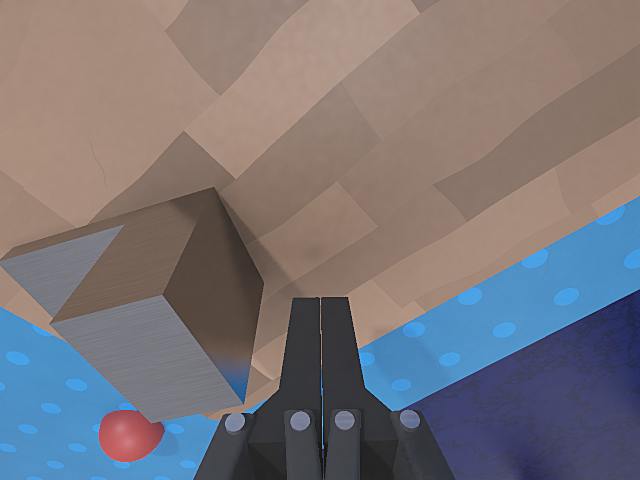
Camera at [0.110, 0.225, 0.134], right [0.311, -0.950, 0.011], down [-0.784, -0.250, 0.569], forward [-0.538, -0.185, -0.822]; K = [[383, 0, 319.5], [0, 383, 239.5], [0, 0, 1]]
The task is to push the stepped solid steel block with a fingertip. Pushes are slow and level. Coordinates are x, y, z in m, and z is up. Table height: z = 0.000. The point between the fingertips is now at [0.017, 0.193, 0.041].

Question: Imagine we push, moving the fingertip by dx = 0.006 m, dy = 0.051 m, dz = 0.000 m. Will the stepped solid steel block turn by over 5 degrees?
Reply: Yes
